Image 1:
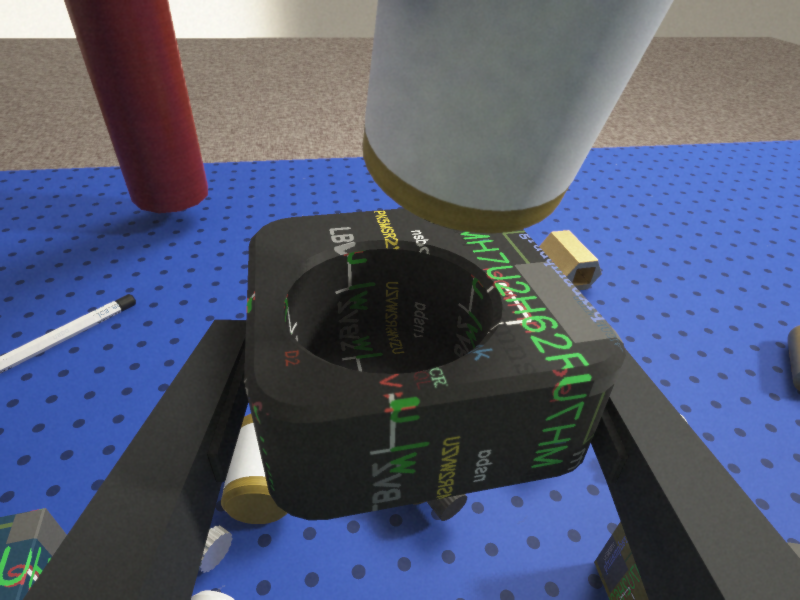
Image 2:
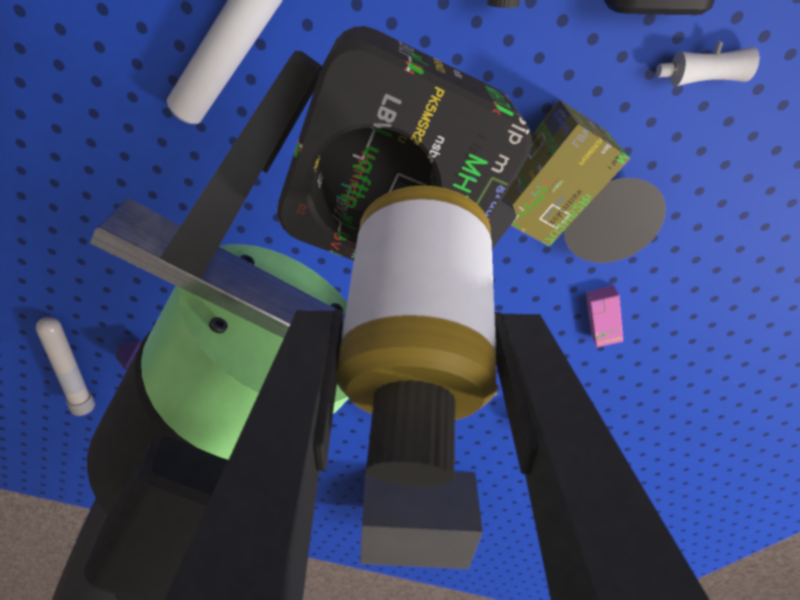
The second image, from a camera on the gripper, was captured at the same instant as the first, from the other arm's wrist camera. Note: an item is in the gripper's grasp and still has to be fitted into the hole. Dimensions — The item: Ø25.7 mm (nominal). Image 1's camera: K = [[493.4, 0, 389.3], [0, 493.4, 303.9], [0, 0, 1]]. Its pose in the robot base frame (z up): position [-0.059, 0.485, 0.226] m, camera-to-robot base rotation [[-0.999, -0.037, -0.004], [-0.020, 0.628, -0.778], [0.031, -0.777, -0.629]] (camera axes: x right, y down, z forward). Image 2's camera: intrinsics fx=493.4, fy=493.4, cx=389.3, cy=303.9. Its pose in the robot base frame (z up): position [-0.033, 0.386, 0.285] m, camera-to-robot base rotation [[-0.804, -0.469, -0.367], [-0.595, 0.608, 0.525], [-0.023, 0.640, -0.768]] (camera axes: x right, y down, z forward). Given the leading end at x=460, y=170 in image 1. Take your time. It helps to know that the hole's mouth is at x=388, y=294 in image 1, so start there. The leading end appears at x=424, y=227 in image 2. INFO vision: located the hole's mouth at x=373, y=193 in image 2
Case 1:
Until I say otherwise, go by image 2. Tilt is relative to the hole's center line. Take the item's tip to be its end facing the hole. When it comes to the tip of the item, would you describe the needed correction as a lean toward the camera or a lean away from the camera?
Away
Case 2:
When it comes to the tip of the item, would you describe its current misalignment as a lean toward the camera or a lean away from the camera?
Toward
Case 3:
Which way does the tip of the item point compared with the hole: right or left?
Right
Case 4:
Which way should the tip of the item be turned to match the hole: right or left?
Left
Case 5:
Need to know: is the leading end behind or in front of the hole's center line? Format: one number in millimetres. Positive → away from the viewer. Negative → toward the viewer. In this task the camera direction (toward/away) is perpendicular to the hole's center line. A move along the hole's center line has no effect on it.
1
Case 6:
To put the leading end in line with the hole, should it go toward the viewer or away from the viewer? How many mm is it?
1 mm toward
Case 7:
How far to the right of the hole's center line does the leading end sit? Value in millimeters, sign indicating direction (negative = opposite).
11
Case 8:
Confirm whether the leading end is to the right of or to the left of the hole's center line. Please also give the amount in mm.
11 mm right
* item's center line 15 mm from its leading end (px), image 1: x=497, y=55
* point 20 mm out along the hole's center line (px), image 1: x=391, y=149
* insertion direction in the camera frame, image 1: [-0.02, 0.80, 0.59]
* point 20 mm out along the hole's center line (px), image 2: x=369, y=237
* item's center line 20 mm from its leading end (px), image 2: x=419, y=311
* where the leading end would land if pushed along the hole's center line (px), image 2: x=421, y=194
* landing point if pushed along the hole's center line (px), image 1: x=450, y=272
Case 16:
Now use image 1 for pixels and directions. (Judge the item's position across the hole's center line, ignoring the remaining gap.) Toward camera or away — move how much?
7 mm toward the camera.
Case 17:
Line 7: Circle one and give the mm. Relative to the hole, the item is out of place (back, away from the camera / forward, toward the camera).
Back, away from the camera, 7 mm
